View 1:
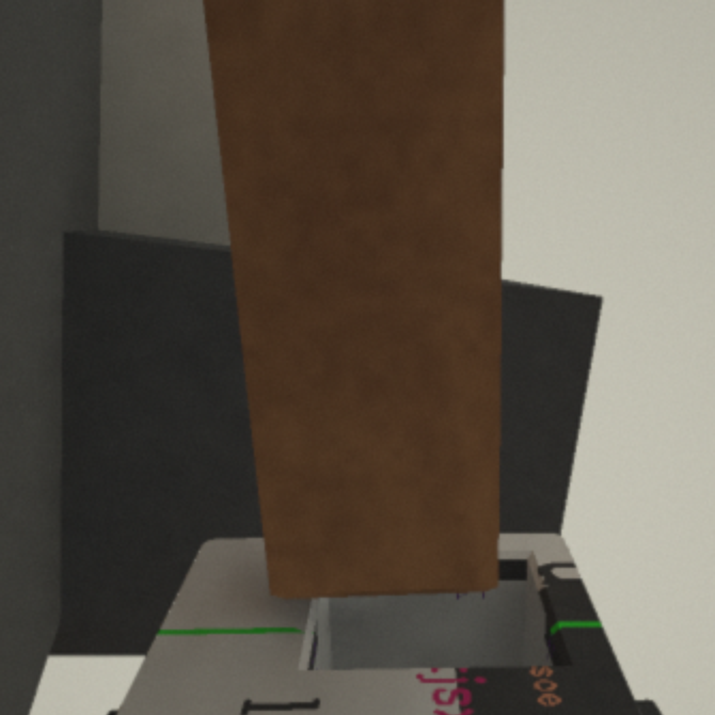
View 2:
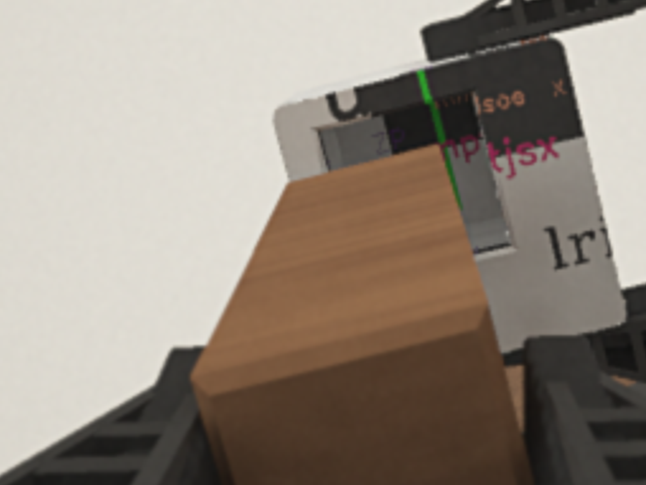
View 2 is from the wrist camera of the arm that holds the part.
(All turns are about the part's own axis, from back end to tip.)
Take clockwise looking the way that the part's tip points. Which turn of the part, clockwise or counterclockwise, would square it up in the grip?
clockwise
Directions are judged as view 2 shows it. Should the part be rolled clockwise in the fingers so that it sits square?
yes
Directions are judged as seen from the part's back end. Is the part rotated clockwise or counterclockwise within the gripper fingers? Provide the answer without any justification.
counterclockwise
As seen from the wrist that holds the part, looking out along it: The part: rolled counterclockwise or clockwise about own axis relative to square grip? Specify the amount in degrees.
12.7° counterclockwise
